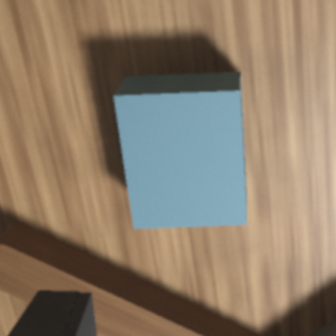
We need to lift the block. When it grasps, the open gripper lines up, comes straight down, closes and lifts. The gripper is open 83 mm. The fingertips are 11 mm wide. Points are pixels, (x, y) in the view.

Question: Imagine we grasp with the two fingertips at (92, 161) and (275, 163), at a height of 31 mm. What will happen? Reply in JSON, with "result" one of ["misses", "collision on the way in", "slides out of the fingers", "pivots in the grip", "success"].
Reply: {"result": "misses"}
